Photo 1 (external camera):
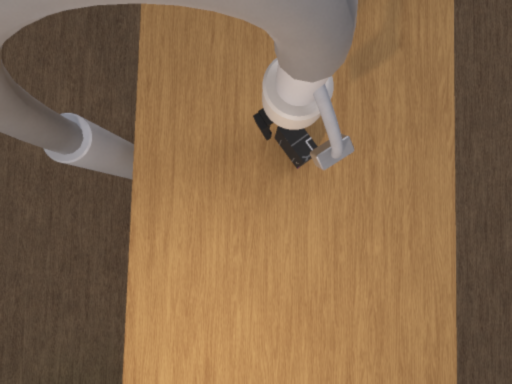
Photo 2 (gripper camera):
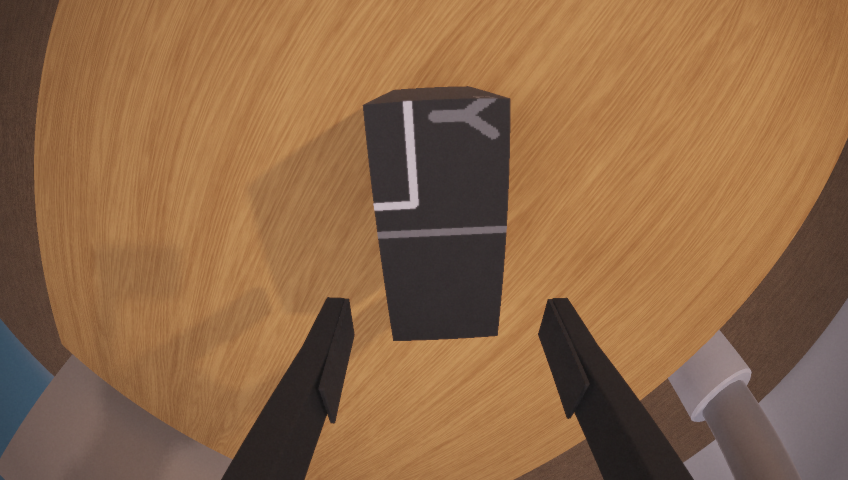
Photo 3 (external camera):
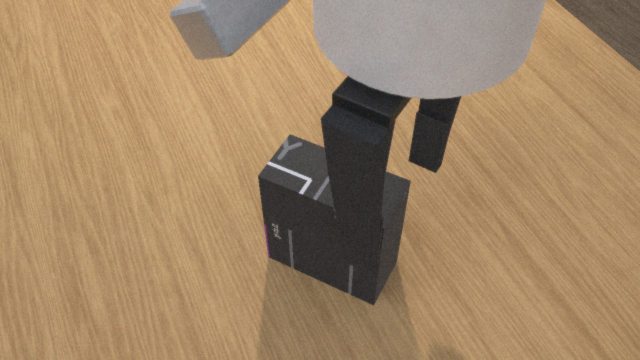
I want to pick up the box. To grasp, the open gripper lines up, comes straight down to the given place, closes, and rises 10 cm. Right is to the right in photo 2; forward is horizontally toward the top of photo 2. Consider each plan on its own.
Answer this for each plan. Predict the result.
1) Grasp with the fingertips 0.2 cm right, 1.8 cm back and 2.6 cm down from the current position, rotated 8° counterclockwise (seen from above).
The fingers miss it, and close on air.
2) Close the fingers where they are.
It's held firmly, and lifts cleanly.
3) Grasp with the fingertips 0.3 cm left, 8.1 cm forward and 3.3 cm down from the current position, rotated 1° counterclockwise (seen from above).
The fingers miss it, and close on air.
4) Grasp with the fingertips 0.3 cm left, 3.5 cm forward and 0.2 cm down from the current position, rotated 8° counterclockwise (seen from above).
It's held firmly, and lifts cleanly.
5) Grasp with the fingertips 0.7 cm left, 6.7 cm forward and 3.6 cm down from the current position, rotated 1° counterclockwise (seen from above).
It's held firmly, and lifts cleanly.
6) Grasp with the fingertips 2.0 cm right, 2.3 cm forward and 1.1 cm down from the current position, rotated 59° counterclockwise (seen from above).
A finger hits the box on the way in.
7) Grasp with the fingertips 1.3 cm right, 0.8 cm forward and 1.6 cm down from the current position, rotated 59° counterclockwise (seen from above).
It slips out as the fingers close.
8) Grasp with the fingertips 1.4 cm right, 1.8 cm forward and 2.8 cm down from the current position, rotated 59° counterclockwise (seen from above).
It slips out as the fingers close.
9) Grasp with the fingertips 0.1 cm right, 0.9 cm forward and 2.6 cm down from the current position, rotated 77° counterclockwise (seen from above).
A finger hits the box on the way in.
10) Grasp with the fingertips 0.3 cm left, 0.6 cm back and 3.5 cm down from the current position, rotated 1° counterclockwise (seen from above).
It's held firmly, and lifts cleanly.
